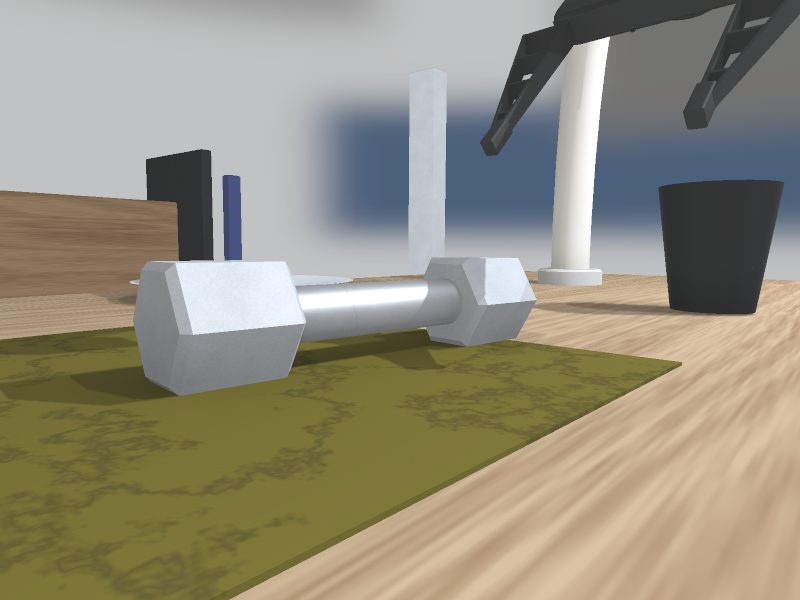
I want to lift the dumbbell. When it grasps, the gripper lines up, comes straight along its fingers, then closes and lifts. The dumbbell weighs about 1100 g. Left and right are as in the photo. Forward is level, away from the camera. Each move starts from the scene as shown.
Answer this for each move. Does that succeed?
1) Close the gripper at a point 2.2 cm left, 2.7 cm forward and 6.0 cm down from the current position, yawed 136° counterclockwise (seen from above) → No
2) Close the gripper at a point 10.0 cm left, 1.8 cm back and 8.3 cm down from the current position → Yes
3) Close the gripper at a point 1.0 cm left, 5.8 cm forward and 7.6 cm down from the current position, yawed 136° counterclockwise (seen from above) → No
